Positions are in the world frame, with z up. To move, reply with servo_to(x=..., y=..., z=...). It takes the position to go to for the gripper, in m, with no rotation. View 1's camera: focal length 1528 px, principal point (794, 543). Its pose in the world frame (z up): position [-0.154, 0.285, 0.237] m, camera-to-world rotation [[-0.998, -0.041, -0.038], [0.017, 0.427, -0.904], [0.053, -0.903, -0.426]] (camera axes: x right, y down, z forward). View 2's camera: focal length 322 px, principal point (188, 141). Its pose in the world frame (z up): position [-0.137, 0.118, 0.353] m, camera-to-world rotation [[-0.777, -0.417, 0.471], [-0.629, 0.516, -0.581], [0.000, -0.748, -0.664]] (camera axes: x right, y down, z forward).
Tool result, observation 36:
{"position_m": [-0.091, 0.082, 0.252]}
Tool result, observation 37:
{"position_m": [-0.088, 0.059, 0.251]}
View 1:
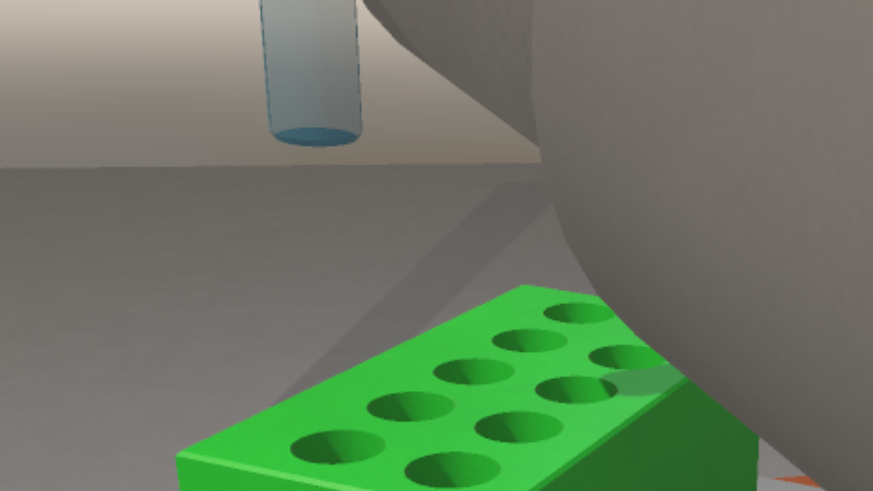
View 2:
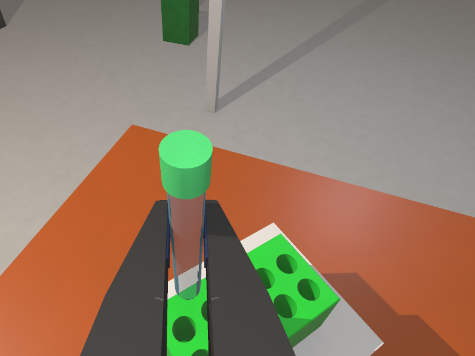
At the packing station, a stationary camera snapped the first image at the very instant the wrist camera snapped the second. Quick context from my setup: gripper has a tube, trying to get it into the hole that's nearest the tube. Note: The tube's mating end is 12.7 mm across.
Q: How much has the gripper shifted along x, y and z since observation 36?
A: [0.003, -0.023, -0.001]

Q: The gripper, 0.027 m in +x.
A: servo_to(x=-0.061, y=0.059, z=0.251)

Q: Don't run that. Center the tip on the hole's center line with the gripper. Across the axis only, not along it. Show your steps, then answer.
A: Now at [-0.088, 0.059, 0.251]
Move by [-0.001, 0.004, 0.000]
x: -0.088 - 0.001 = -0.089
y: 0.059 + 0.004 = 0.063
z: 0.251 + 0.000 = 0.251
Answer: servo_to(x=-0.089, y=0.063, z=0.251)
